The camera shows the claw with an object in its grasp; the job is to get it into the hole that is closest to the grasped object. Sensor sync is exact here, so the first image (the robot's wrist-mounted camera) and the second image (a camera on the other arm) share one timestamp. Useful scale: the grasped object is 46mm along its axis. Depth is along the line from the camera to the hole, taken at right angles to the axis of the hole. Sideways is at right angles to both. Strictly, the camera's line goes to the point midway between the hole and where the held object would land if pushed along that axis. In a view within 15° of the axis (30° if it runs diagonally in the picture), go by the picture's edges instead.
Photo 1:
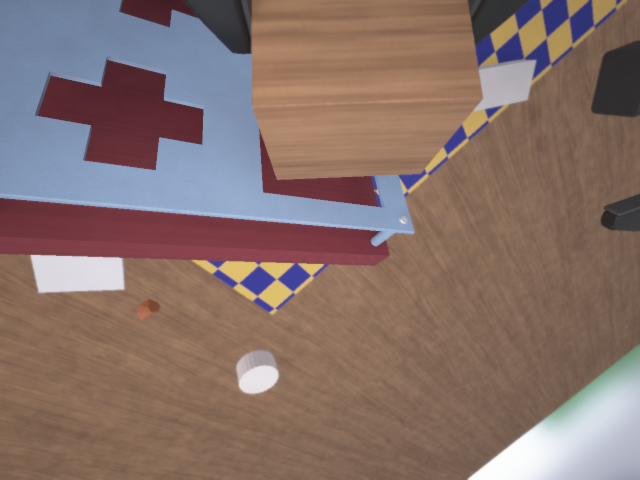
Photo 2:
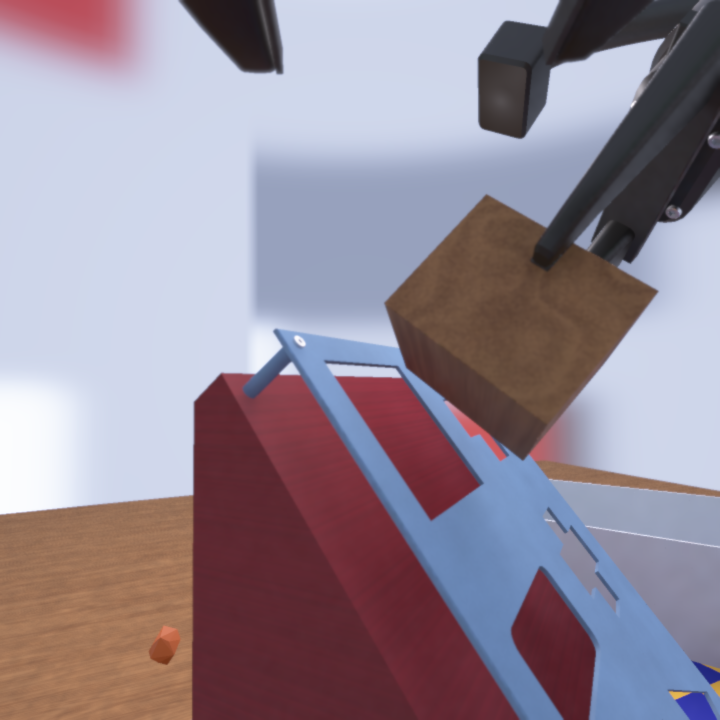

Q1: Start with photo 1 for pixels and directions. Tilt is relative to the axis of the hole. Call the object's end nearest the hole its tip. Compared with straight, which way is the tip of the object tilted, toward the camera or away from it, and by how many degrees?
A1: Away from the camera, 25°
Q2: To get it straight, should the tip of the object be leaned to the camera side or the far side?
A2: Lean it 25° to the camera side.
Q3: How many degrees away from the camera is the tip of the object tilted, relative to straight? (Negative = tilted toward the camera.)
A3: 25°
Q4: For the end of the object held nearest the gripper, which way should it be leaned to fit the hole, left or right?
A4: right
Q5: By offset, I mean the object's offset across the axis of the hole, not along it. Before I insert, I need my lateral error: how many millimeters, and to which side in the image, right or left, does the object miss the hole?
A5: 0.7 mm, right
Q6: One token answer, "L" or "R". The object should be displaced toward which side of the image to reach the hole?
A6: L
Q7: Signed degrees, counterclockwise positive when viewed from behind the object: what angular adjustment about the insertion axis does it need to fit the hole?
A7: +2
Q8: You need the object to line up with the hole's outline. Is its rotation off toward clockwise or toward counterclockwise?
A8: It's off toward clockwise.
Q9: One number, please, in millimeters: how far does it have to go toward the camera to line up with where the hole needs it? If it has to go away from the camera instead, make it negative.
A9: +1.0 mm
